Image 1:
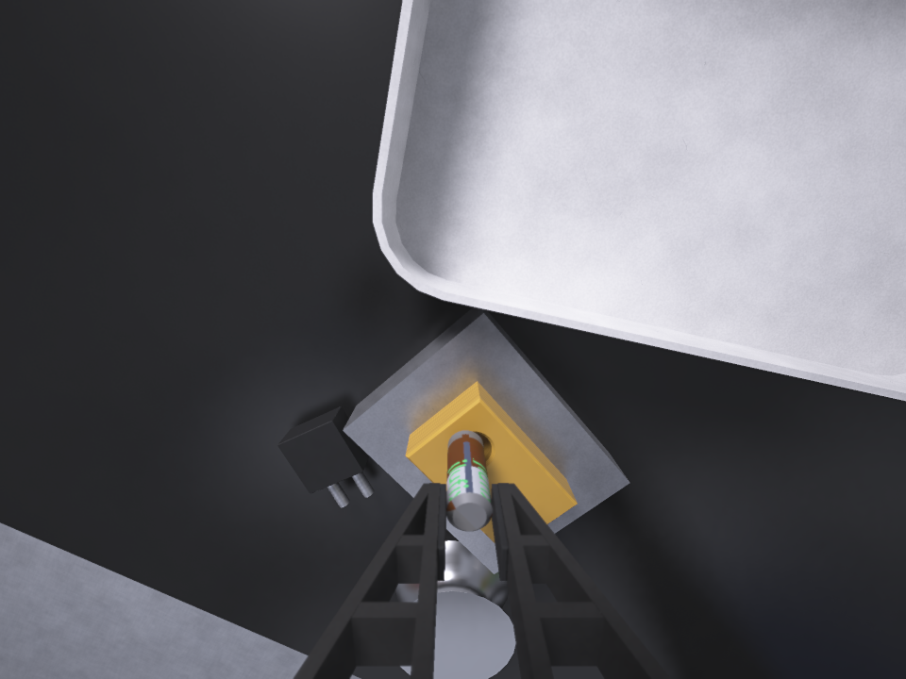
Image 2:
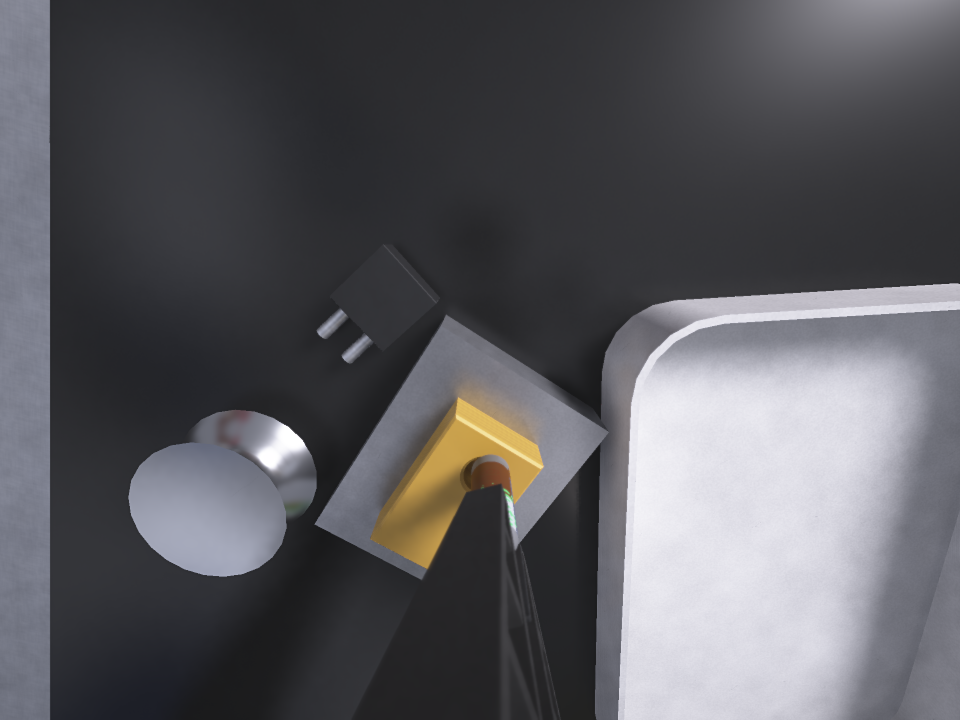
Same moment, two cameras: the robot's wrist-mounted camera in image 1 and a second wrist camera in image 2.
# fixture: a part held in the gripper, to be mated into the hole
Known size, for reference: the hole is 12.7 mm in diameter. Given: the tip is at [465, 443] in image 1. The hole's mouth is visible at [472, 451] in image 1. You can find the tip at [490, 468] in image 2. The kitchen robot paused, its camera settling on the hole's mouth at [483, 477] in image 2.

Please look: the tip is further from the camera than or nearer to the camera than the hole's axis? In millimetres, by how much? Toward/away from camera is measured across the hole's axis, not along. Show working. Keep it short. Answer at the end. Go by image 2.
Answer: Image 2: tip at [490, 468], hole at [483, 477]
Image 1: tip at [465, 443], hole at [472, 451]
Let g be the gap along the axis, d the offset away from image 2's camera, and s the offset to the right in image 2
s ≈ 2.2 mm
In image 2 it looks -2.6 mm out along the axis: 0.53 g + 0.85 d - 0.01 s = -2.6
In image 1 it looks -2.2 mm across the axis (right is positive): 0.94 d + 0.33 s = -2.2
Solving: g = 0.1 mm, d = -3.1 mm
Final answer: Nearer, 3.1 mm
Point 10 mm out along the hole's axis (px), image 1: [474, 469]
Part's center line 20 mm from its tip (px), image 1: [467, 481]
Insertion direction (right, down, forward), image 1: [0.00, -0.27, 0.96]
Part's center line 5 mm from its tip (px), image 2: [490, 477]
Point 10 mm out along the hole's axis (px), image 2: [483, 496]
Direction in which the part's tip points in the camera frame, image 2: [0.00, -0.27, 0.96]
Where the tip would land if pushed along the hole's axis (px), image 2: [490, 468]
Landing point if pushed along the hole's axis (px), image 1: [465, 443]
